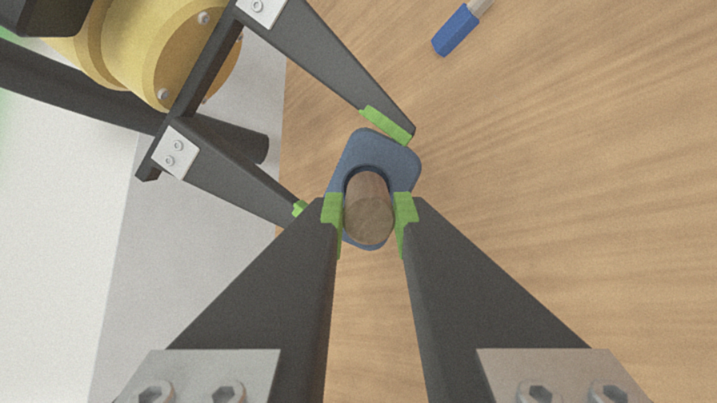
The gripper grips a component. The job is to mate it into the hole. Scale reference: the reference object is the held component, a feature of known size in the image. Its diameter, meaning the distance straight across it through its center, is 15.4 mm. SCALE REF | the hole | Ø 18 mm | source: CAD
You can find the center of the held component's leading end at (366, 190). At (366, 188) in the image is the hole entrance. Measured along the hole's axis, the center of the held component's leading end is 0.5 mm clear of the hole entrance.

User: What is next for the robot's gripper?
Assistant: It's lined up and straight, so slide it straight in.
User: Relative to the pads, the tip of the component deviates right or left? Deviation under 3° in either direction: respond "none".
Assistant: none
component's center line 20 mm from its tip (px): (367, 204)
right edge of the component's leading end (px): (384, 190)
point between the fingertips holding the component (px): (368, 206)
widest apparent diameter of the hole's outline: 47 px
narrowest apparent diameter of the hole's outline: 45 px
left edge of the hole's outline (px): (343, 188)
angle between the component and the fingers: 8°
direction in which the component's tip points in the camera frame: [0.01, -0.25, 0.97]
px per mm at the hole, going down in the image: 2.5
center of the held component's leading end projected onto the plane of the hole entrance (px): (366, 190)
